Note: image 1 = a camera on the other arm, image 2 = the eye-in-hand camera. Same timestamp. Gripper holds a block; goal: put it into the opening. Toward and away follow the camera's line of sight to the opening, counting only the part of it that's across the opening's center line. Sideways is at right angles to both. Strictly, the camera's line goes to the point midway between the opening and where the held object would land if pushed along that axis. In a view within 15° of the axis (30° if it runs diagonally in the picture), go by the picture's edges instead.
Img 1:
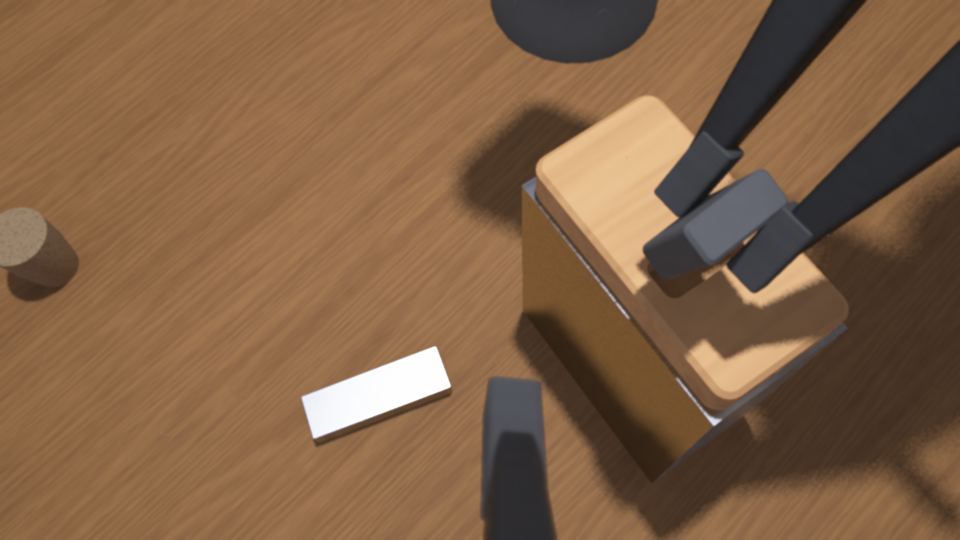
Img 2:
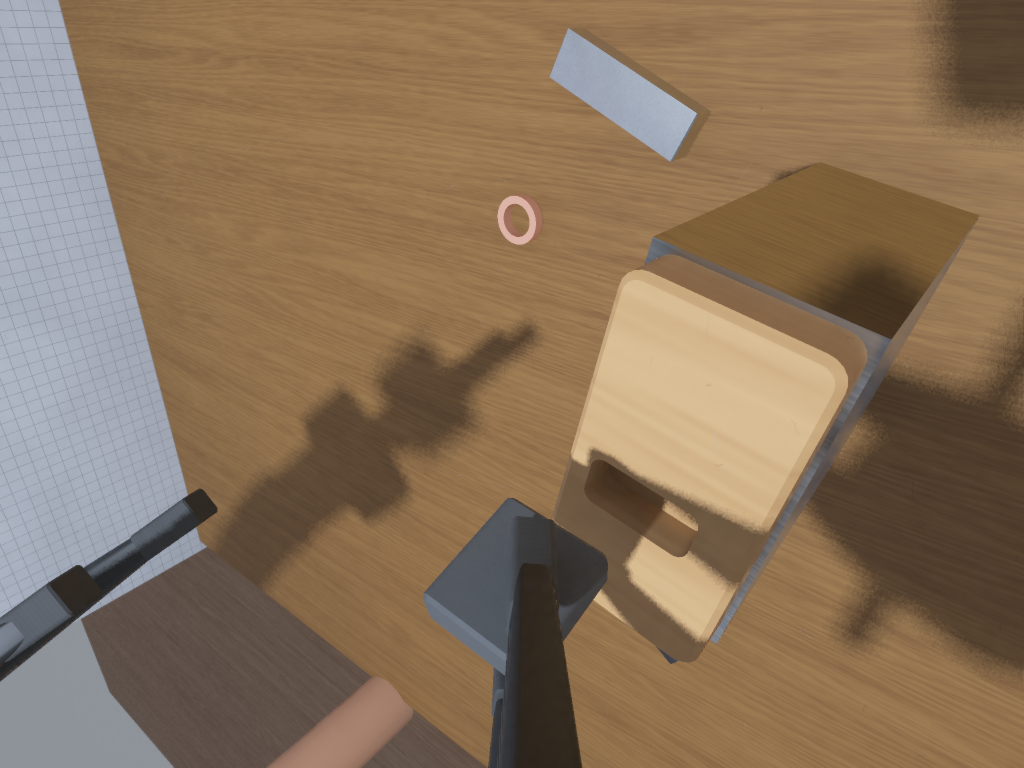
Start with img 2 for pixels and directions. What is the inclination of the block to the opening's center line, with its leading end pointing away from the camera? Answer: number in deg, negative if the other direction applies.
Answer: -17.1

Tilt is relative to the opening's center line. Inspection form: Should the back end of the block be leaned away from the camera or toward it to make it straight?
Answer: The back end should be leaned 17.1° toward the camera.

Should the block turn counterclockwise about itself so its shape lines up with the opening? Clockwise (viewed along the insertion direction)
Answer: No

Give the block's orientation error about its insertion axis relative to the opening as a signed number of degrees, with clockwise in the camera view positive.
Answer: -3.7°

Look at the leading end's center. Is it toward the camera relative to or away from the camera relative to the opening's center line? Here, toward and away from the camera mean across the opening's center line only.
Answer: Away

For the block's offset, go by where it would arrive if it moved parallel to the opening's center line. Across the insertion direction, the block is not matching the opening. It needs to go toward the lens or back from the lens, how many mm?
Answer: Toward the lens, 1.5 mm.

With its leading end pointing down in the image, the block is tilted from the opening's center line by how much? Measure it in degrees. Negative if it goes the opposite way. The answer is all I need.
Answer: -7.6

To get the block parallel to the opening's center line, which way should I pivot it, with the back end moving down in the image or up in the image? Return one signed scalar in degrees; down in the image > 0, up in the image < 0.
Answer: -7.6

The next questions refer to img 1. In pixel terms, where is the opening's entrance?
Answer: (696, 257)

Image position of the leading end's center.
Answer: (687, 237)

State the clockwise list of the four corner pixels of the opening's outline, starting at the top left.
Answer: (642, 266), (718, 215), (749, 249), (672, 302)

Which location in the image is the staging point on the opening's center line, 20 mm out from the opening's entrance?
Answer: (710, 228)

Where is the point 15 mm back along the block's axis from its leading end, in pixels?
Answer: (712, 226)

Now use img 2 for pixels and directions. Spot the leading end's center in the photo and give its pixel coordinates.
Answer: (558, 535)

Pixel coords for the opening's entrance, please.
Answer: (637, 507)

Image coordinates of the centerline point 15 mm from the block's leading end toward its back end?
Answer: (515, 589)

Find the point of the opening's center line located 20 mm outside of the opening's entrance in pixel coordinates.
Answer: (591, 554)

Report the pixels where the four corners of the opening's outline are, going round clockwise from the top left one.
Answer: (594, 454), (702, 521), (682, 562), (581, 495)

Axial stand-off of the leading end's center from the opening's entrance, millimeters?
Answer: 22.1 mm

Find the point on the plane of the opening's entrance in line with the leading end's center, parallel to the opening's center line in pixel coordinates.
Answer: (611, 487)

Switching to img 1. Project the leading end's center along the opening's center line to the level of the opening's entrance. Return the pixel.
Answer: (673, 269)

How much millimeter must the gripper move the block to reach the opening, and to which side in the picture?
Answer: 4.4 mm to the right

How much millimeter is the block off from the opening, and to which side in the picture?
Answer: 4.4 mm to the left
